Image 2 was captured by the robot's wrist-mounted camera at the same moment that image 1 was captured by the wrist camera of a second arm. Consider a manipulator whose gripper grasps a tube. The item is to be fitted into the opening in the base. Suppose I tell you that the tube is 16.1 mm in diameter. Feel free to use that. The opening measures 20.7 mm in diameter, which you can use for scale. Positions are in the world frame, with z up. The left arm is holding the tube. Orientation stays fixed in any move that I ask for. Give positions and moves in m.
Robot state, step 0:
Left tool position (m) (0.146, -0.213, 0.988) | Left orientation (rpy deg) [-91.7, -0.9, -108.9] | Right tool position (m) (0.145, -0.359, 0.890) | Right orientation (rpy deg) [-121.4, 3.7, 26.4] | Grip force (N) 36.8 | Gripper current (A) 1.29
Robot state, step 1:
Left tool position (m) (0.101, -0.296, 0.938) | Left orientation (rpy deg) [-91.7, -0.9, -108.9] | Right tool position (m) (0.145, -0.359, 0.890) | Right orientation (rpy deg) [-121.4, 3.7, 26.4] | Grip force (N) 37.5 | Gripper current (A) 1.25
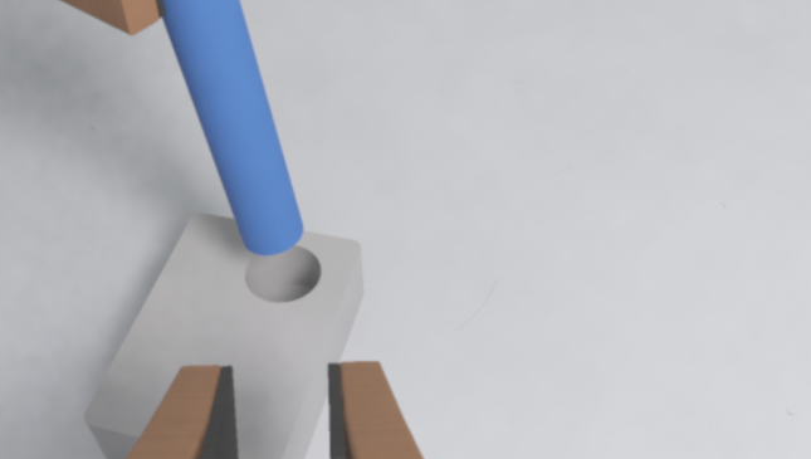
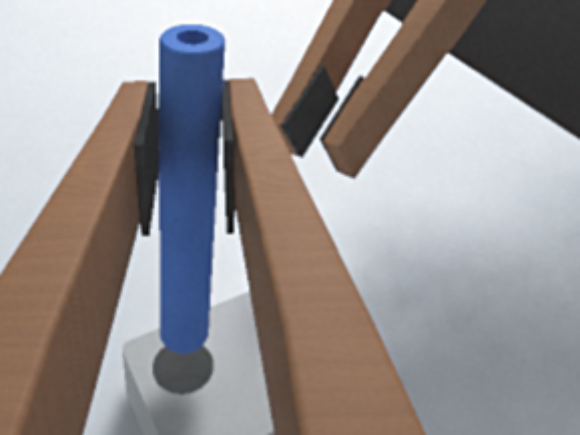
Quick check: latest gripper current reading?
1.25 A
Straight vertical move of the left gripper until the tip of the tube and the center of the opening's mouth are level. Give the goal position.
(0.101, -0.296, 0.922)
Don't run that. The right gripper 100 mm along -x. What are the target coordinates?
(0.045, -0.359, 0.890)
